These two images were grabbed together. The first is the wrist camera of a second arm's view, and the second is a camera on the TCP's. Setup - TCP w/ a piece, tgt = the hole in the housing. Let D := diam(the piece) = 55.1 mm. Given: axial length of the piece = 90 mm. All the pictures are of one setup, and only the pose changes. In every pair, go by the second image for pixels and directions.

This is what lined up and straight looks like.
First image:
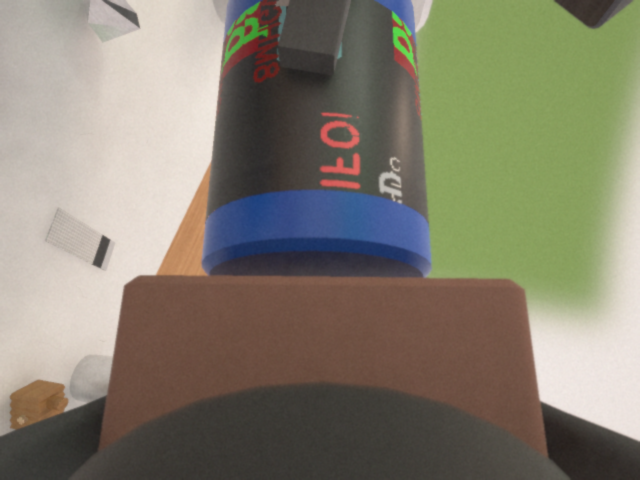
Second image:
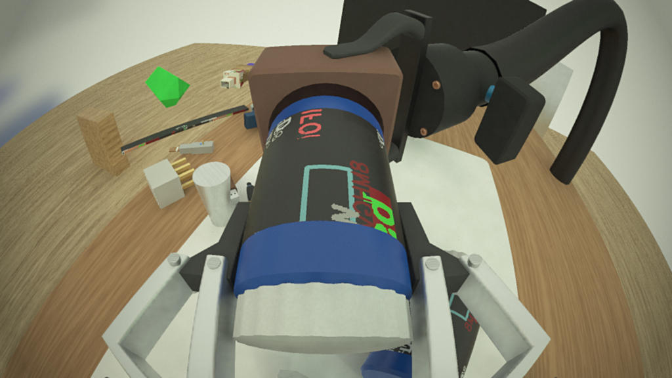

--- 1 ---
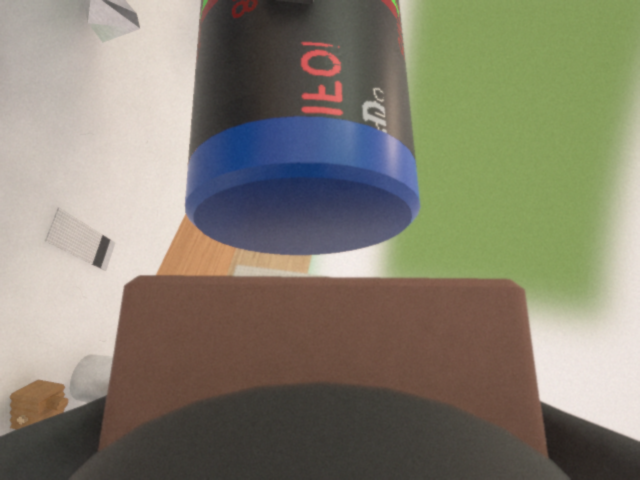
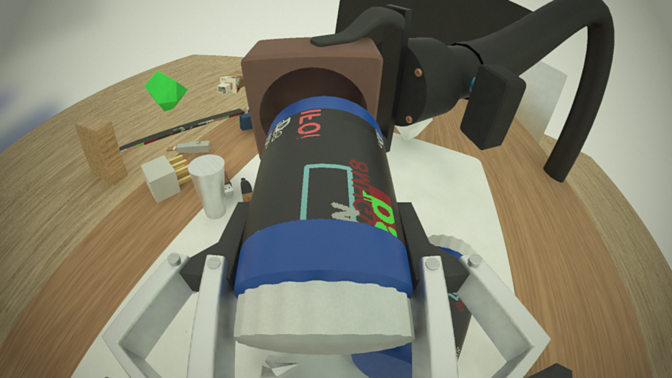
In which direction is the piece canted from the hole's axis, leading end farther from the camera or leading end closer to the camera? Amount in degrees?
2° closer
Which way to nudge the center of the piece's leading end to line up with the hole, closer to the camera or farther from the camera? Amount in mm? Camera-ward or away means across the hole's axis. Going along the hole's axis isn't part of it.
3 mm closer
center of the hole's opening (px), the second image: (313, 118)
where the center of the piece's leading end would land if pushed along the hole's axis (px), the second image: (325, 123)

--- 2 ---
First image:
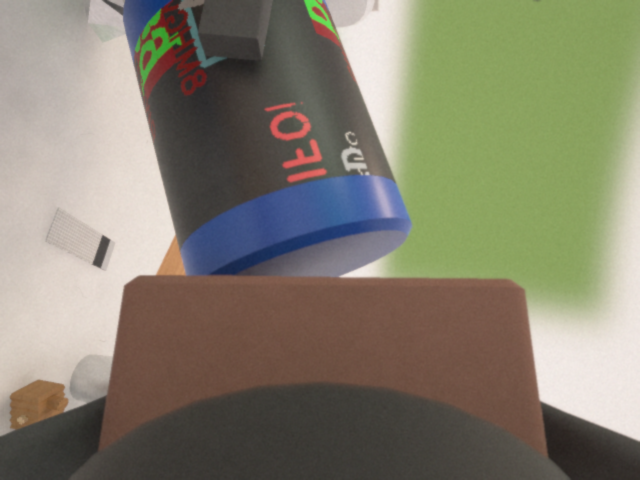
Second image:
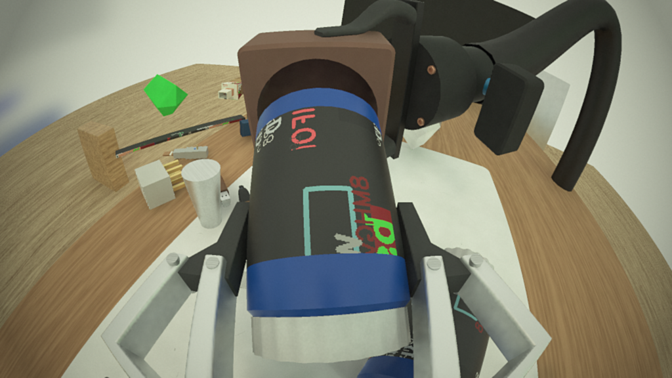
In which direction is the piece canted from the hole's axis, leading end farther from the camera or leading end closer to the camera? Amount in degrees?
18° closer
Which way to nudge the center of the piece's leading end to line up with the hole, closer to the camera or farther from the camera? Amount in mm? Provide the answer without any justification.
2 mm closer
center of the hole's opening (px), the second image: (316, 117)
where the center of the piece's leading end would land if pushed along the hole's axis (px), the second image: (318, 121)

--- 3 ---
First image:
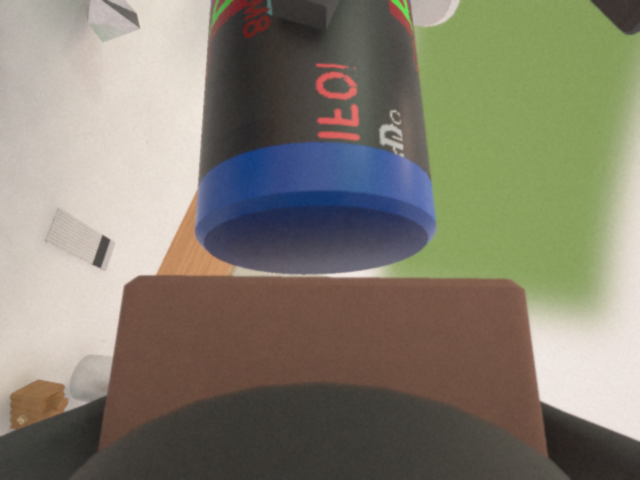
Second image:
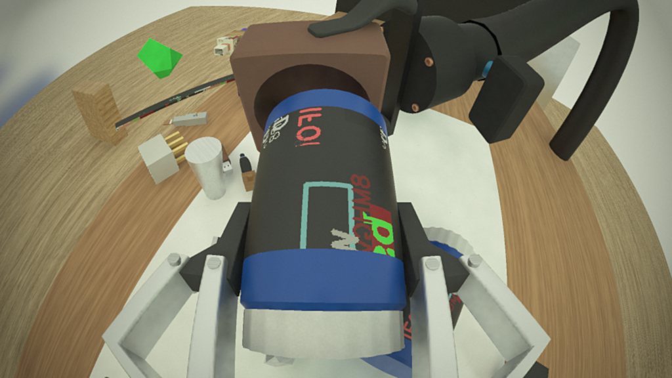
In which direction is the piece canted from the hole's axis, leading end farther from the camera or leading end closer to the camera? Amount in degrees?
2° closer
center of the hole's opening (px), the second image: (312, 114)
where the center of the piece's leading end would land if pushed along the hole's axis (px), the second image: (326, 114)
